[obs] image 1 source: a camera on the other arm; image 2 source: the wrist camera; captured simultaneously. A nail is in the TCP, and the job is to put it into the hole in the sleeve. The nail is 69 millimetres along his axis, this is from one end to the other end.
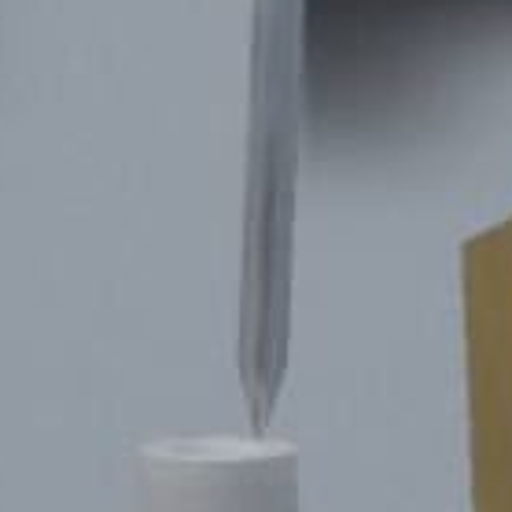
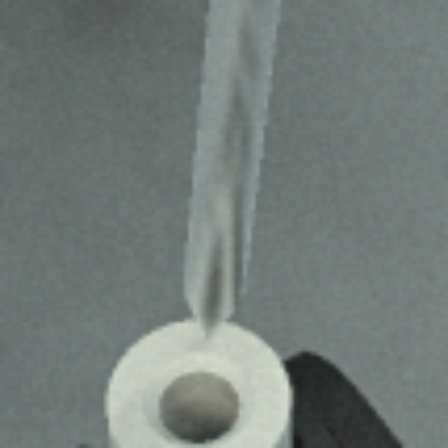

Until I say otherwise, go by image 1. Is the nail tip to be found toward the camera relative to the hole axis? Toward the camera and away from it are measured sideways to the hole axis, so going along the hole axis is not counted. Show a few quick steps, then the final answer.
Image 1: tip at (258, 438), hole at (218, 448)
Image 2: tip at (208, 334), hole at (198, 399)
Let g be the gap along the axis, d the offset away from image 1's camera, and s the offset to the right in image 1
s ≈ 3.3 mm
In image 1 it looks 0.7 mm out along the axis: 0.99 g + 0.14 d = 0.7
In image 2 it looks 4.3 mm out along the axis: 0.51 g + 0.75 d + 0.42 s = 4.3
Solving: g = 0.2 mm, d = 3.8 mm
Answer: no
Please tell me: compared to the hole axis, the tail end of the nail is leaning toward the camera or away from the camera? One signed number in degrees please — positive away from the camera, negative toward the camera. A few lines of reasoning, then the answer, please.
If it were straight, the nail would be seen about 82° from end-on
It's seen about 77° from end-on
Its tail end leans 82 - 77 = 5° toward the camera, so its tip points away from the camera
Answer: -5
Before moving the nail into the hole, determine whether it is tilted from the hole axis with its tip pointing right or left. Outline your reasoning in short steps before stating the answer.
Tip at (258, 438)
30 mm back along its center line: (275, 73)
If it were straight, that would be at (255, 73)
The difference has a component of 18.9 px right
At about 12.07 px/mm, that's 18.9 / 12.07 = 1.6 mm
Its tail end leans asin(1.6 / 30) = 3° that way, so its tip points left
Answer: left
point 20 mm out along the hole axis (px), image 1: (216, 196)
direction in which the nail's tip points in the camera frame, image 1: [-0.05, 1.00, -0.01]
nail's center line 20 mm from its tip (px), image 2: (225, 176)
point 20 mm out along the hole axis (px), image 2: (187, 233)
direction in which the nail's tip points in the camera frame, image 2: [-0.09, 0.67, 0.74]
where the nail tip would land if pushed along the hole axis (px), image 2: (208, 335)
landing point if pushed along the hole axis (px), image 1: (258, 441)
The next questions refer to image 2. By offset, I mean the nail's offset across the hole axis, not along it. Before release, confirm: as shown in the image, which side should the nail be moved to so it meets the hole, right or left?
Left
